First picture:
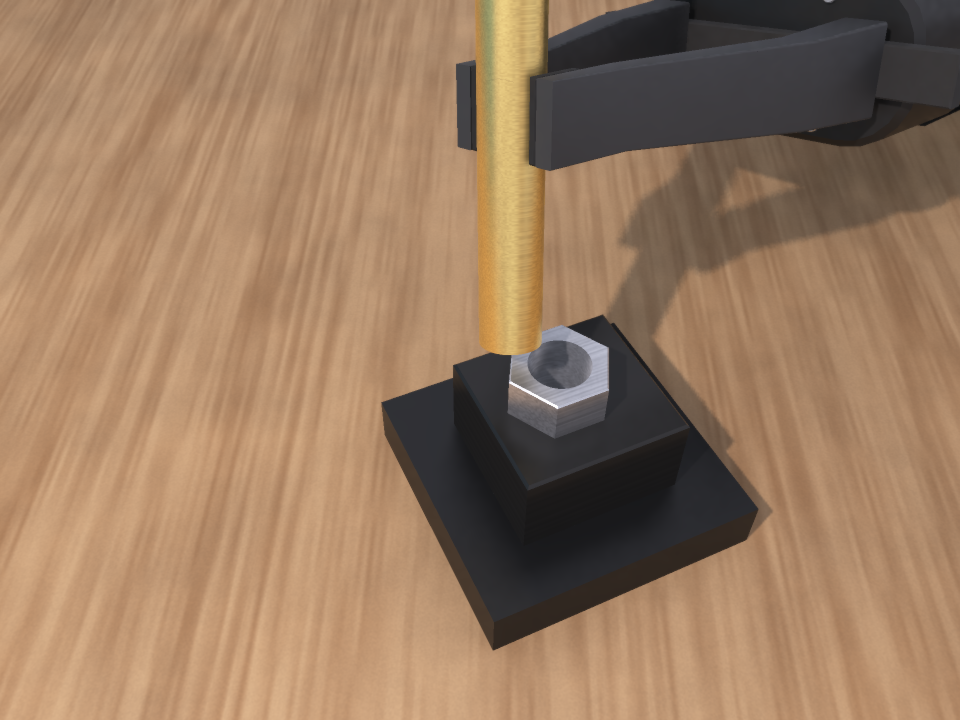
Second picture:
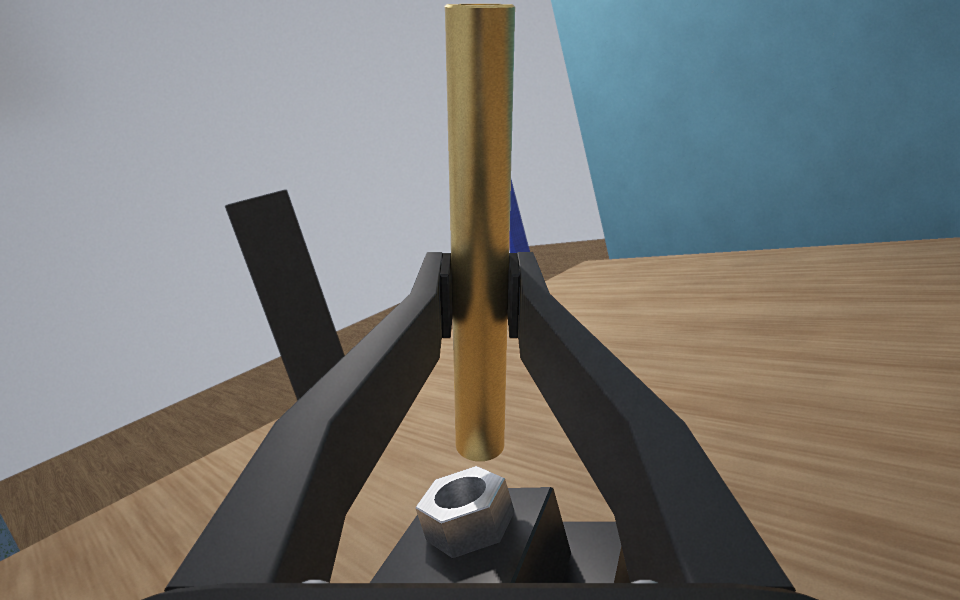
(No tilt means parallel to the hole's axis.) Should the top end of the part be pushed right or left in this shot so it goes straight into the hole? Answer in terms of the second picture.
Left.
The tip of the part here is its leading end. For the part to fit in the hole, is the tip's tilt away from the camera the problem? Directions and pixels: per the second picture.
Yes
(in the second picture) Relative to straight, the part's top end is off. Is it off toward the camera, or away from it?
toward
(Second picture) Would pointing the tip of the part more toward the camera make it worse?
No
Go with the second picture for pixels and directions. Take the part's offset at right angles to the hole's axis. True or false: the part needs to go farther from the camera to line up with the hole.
False
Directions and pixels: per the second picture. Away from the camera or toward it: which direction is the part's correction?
Toward the camera.
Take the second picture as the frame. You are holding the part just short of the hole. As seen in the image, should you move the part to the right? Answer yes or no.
No
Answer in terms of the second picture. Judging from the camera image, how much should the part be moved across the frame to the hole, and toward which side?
10.4 mm toward the left
